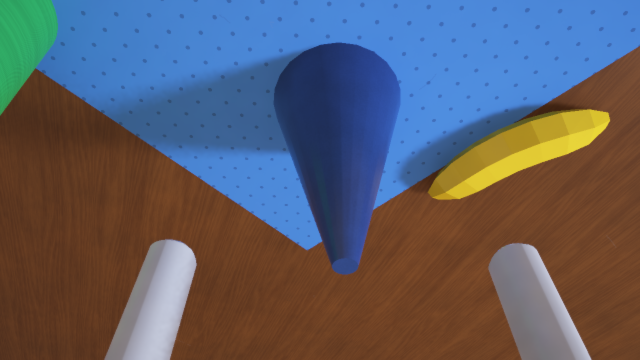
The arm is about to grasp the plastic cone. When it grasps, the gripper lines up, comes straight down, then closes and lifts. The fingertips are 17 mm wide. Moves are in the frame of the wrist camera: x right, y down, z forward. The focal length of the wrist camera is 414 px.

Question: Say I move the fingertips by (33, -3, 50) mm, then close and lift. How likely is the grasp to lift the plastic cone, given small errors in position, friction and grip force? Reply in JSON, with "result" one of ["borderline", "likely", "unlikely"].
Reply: {"result": "borderline"}
